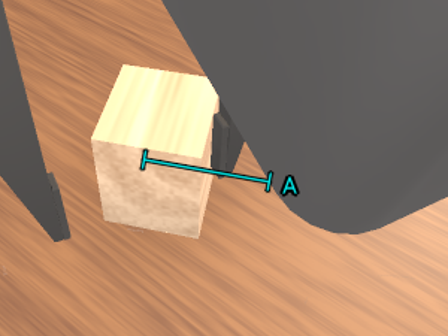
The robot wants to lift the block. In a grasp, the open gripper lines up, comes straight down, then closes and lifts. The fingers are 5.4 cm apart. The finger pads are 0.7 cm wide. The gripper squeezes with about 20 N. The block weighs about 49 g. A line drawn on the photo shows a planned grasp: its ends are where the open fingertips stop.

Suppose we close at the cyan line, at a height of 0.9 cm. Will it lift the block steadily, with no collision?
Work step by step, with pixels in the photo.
Open fingertips: [144, 159] and [269, 181]
Way in: a finger hits the block at [135, 95].
Answer: No
